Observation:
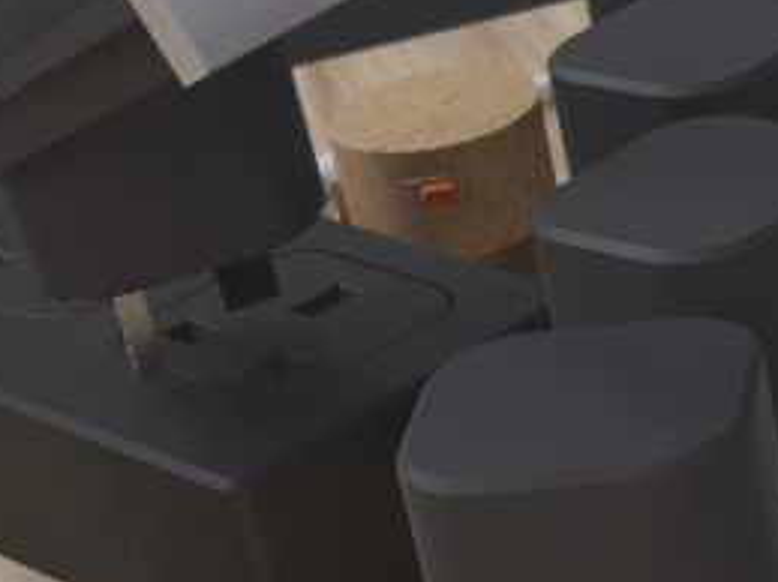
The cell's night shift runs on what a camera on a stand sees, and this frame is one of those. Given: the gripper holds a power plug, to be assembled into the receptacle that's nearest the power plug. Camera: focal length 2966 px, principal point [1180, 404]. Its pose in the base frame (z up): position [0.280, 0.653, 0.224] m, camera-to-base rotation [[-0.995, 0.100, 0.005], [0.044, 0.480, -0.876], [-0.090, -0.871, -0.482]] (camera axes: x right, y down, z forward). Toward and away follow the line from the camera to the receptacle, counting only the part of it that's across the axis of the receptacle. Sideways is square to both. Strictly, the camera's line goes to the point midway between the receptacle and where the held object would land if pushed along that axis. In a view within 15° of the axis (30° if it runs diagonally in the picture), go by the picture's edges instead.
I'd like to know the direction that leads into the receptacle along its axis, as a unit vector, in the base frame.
[0.00, 0.00, -1.00]

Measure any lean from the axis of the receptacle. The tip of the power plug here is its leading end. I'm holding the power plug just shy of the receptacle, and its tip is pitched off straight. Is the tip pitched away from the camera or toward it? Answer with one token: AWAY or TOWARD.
AWAY

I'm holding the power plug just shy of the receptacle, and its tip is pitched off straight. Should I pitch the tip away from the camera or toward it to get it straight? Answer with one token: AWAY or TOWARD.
TOWARD

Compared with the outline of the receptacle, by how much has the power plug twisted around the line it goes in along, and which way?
Clockwise, 27°.

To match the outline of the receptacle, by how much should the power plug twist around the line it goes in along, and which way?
Anticlockwise, 27°.

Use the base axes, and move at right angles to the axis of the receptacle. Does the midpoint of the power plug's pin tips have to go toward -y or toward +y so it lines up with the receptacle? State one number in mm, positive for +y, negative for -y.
-6

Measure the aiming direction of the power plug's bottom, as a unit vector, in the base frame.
[0.03, -0.15, -0.99]

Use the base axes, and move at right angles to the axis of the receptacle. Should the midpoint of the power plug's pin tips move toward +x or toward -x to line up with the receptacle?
-x

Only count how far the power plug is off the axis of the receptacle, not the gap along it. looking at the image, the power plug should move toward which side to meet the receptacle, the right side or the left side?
the right side

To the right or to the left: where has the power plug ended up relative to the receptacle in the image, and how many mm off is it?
To the left, 11 mm

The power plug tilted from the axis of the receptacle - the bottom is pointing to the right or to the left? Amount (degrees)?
Right, 1 deg

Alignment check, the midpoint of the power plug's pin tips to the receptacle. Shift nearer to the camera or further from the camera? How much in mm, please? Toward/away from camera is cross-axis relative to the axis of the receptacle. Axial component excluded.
Further, 3 mm

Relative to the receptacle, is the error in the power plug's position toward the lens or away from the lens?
Toward the lens
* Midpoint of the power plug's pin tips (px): [201, 315]
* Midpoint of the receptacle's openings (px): [285, 319]
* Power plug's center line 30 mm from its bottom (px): [147, 142]
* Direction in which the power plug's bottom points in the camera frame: [0.06, 0.79, 0.60]
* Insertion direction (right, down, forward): [0.09, 0.87, 0.48]
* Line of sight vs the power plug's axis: 58 deg
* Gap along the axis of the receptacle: 5 mm
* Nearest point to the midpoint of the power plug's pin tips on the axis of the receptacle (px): [277, 289]
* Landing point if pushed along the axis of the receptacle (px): [210, 345]
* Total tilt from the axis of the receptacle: 9 deg
